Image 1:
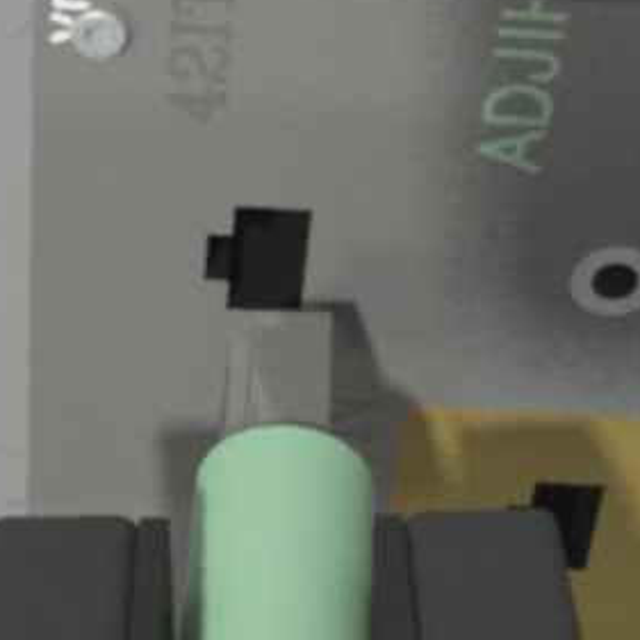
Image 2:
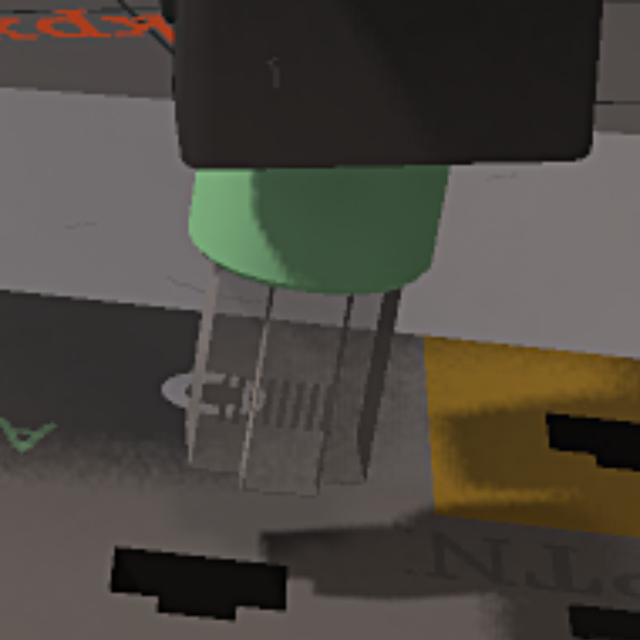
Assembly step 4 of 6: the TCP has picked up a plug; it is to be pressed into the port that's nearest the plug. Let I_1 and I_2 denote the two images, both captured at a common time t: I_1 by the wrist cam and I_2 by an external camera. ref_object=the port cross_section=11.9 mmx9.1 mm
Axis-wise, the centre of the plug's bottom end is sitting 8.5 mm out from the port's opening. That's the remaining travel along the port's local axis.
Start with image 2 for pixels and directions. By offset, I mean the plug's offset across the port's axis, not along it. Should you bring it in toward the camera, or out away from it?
In toward the camera

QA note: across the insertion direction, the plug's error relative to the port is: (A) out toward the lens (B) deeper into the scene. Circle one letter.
B

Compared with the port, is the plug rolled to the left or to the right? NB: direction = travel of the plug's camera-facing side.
right

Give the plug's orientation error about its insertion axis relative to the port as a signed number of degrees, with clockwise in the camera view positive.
-5°

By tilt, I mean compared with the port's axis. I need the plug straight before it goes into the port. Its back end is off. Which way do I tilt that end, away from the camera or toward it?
Away from the camera.

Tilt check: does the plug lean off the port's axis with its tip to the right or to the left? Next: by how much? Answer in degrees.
left, 1°

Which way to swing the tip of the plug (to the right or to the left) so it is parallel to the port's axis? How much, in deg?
right, 1°

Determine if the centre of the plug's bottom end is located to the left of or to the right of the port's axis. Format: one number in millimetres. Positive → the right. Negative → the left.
+3.8

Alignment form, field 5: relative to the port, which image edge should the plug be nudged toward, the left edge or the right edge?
Left edge
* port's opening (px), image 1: [268, 260]
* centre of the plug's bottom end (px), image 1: [292, 360]
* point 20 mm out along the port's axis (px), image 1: [268, 420]
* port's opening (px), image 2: [199, 578]
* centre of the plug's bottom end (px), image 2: [273, 456]
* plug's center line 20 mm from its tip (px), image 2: [321, 176]
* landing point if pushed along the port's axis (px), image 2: [257, 569]
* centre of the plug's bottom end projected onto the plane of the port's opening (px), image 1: [291, 296]
